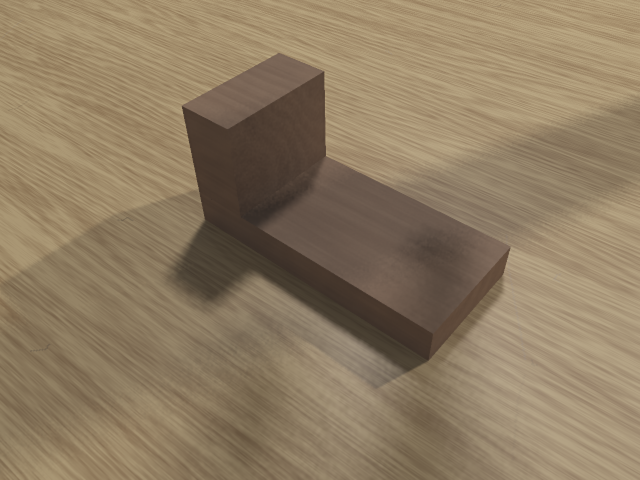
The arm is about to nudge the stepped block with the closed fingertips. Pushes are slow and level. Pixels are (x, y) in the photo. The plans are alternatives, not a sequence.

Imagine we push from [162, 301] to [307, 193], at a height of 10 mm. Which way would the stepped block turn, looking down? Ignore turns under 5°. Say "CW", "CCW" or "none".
CW

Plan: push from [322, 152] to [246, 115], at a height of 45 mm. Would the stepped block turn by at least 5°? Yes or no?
No

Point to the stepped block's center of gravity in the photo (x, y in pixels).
[314, 195]

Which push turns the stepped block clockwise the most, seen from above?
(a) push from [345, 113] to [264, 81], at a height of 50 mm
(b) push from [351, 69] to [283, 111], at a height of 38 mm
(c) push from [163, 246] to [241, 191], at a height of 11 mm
(c)

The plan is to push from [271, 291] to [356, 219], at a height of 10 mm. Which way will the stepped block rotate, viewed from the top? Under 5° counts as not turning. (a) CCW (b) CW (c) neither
a

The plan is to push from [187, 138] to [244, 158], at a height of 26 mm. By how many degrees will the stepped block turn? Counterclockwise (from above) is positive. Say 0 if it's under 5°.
0
